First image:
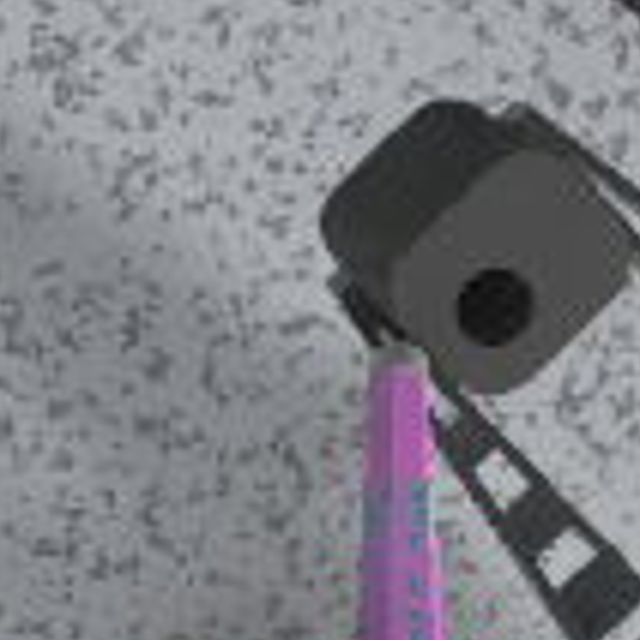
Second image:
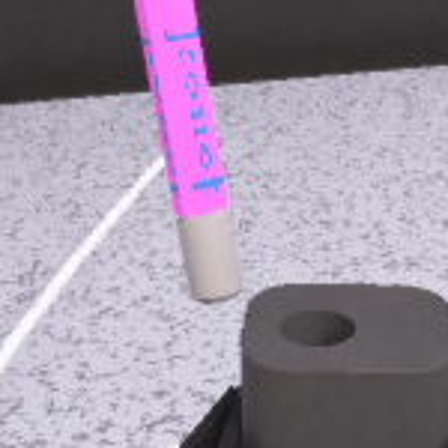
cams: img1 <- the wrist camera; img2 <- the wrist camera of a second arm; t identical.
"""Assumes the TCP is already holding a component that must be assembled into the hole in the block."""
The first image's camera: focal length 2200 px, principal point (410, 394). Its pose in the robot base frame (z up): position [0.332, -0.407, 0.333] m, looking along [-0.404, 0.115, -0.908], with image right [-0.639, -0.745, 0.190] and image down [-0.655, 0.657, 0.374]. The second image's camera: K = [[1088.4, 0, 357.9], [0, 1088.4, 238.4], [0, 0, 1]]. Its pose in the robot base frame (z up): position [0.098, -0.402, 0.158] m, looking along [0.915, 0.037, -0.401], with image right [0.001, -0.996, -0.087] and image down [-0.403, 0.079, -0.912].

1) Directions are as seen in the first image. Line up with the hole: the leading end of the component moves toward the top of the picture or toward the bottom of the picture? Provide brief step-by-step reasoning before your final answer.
Leading end at (398, 368), hole at (495, 307)
Gap along the axis ≈ 2.1 mm
Pushed straight in, it lands at (393, 363)
Its miss has a component of 47.5 px toward the bottom of the picture
Scale that way ≈ 7.87 px/mm
Offset = 47.5 / 7.87 = 6.0 mm
Answer: up
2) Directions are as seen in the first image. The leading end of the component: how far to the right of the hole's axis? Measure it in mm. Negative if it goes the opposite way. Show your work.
Leading end at (398, 368), hole at (495, 307)
Gap along the axis ≈ 2.1 mm
Pushed straight in, it lands at (393, 363)
Its miss has a component of 101.6 px to the left
Scale that way ≈ 7.98 px/mm
Offset = 101.6 / 7.98 = 12.7 mm
Answer: -12.7
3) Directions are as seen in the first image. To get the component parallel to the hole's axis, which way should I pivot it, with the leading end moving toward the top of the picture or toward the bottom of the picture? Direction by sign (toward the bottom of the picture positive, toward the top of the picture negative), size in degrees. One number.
-2
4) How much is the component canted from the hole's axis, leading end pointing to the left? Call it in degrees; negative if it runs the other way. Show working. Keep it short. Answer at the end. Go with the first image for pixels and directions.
Leading end at (398, 368)
50 mm back along its center line: (399, 501)
If it were straight, that would be at (533, 515)
The difference has a component of 129.7 px to the left
At about 9.81 px/mm, that's 129.7 / 9.81 = 13.2 mm
Its tail end leans asin(13.2 / 50) = 15° that way, so its leading end points to the right
Answer: -15
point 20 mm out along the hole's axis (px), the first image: (549, 354)
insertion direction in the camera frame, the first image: [-0.27, -0.30, 0.91]
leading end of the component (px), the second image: (218, 298)
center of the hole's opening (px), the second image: (317, 327)
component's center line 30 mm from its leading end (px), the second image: (177, 75)
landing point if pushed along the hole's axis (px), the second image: (218, 312)
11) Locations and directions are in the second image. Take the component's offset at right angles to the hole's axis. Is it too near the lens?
No
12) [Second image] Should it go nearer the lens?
Yes
